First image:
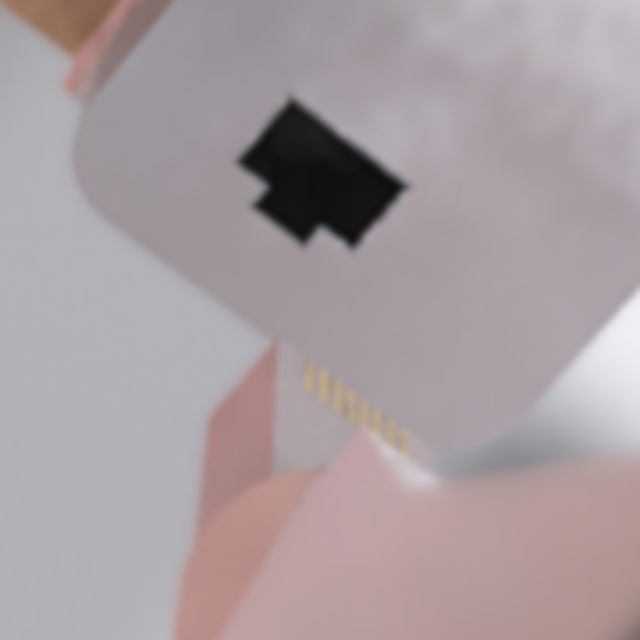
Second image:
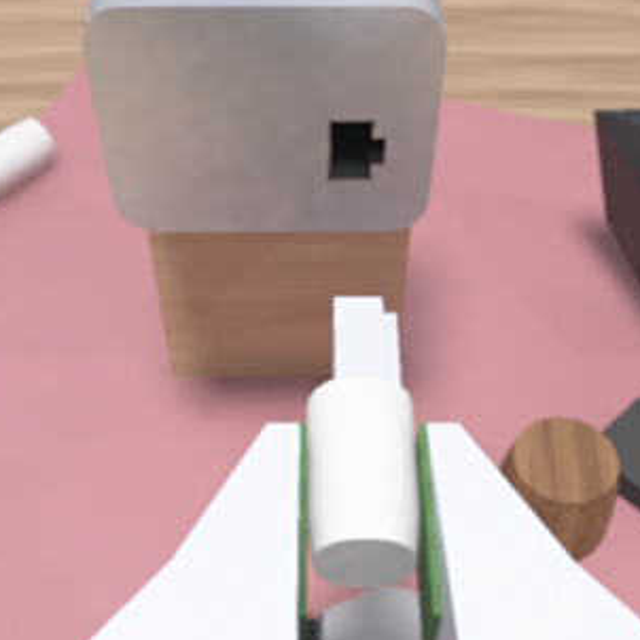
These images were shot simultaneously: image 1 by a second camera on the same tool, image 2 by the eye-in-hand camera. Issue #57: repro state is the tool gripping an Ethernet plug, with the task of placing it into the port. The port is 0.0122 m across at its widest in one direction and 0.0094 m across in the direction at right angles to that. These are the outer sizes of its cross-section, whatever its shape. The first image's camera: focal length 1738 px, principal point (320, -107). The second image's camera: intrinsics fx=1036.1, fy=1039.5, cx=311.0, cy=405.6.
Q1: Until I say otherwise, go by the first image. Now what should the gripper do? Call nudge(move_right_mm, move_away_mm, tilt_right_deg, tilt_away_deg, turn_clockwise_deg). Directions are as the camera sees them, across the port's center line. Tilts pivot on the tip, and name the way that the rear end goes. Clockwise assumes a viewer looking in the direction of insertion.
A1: nudge(0.1, 0.1, 0, 0, 0)
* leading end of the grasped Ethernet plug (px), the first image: (320, 430)
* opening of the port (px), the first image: (322, 174)
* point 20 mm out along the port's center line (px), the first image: (322, 287)
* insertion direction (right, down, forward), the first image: [0.00, -0.23, 0.97]
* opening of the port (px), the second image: (350, 151)
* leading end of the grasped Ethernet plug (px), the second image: (356, 324)
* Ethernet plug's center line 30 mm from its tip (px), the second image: (362, 498)
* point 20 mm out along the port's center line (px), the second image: (353, 233)
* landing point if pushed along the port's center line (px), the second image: (350, 152)
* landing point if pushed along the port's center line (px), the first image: (320, 172)
